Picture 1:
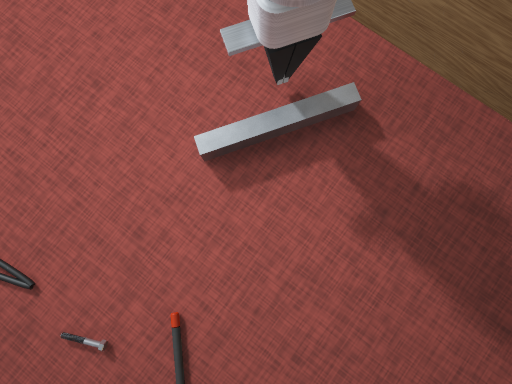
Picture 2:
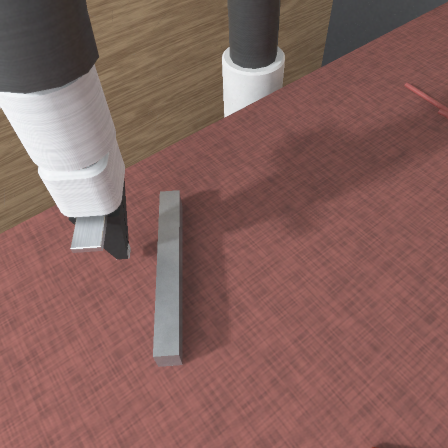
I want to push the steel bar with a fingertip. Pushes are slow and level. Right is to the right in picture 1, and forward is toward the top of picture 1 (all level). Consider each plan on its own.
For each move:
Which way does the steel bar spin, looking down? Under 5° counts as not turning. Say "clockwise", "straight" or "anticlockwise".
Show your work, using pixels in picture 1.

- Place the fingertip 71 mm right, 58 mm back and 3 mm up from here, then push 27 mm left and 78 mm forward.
Center of mass: (277, 122)
Path: (352, 129) to (322, 59)
Looking along the push, its line passes 68 mm right of the center of mass.
Pushing on the right turns it counterclockwise.
Answer: anticlockwise

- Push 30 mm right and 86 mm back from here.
Center of mass: (277, 122)
Path: (280, 78) to (311, 157)
Looking along the push, its line passes 20 mm left of the center of mass.
Pushing on the left turns it clockwise.
Answer: clockwise

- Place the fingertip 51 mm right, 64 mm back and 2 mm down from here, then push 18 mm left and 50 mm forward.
Center of mass: (277, 122)
Path: (331, 137) to (312, 91)
Looking along the push, its line passes 47 mm right of the center of mass.
Pushing on the right turns it counterclockwise.
Answer: anticlockwise

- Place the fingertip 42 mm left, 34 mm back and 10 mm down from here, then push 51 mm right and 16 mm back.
Center of mass: (277, 122)
Path: (240, 112) to (288, 126)
Looking along the push, its line passes 2 mm left of the center of mass.
That leaves almost no lever to turn it.
Answer: straight

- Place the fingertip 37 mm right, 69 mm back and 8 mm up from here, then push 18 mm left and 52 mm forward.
Center of mass: (277, 122)
Path: (319, 138) to (299, 89)
Looking along the push, its line passes 32 mm right of the center of mass.
Pushing on the right turns it counterclockwise.
Answer: anticlockwise

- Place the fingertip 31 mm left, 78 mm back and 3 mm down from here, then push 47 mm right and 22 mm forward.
Center of mass: (277, 122)
Path: (251, 150) to (296, 129)
Looking along the push, its line passes 15 mm right of the center of mass.
The fingertip meets that side 84° from head-on, so it slides along it, and the force ends up near the center of mass.
Answer: straight
